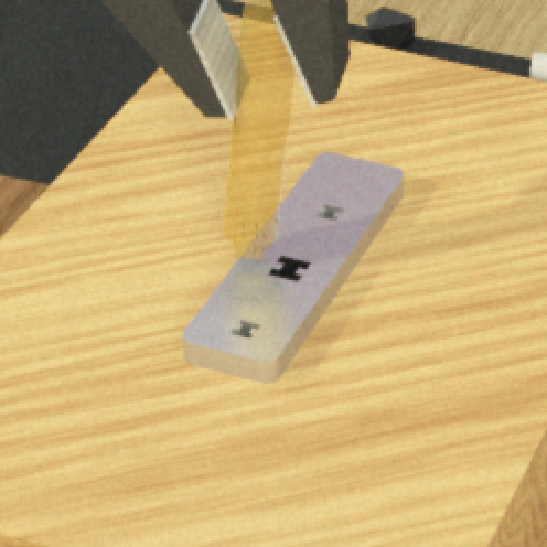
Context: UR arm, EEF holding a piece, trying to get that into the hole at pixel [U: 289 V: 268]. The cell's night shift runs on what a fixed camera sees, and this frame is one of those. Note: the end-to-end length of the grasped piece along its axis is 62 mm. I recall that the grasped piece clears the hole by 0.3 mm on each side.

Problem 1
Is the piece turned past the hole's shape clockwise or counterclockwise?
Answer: counterclockwise
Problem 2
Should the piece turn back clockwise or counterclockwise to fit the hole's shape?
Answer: clockwise
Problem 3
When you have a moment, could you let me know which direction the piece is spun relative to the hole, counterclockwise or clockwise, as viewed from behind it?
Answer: Counterclockwise
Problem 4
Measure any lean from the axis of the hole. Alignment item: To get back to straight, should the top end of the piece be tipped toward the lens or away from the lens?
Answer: The top end should be tipped 3° away from the lens.
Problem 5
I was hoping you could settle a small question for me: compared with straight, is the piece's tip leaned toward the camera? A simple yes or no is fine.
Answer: No
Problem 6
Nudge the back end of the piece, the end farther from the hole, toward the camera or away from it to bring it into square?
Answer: Away from it
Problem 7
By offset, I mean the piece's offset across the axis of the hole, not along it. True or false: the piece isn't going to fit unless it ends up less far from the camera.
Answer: True
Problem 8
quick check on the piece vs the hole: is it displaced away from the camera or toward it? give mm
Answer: away from the camera, 4 mm
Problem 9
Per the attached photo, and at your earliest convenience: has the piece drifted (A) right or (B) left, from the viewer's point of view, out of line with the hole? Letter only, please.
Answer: B
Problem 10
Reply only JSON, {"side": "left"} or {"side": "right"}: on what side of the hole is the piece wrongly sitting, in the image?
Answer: {"side": "left"}
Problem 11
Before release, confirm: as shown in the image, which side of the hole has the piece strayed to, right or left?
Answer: Left
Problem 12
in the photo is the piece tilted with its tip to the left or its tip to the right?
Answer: left
